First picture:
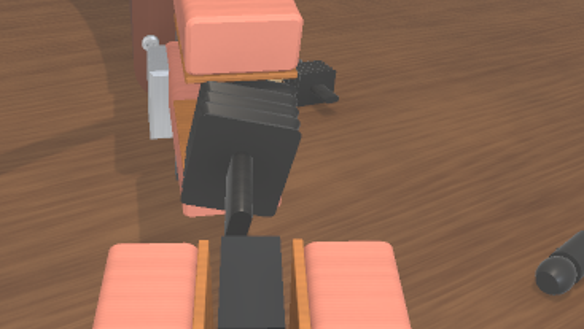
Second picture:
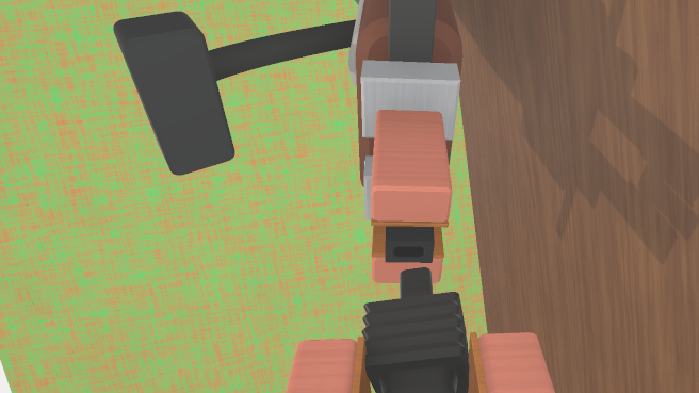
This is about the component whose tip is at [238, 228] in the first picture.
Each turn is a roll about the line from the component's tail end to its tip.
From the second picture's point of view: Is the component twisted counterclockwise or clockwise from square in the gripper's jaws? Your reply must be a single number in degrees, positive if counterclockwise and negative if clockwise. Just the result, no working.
9
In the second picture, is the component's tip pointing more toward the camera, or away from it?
Away
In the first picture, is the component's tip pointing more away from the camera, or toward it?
Toward
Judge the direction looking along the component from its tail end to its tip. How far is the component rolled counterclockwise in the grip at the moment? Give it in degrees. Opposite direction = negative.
9
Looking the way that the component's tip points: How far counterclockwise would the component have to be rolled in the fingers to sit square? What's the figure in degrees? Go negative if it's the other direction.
-9
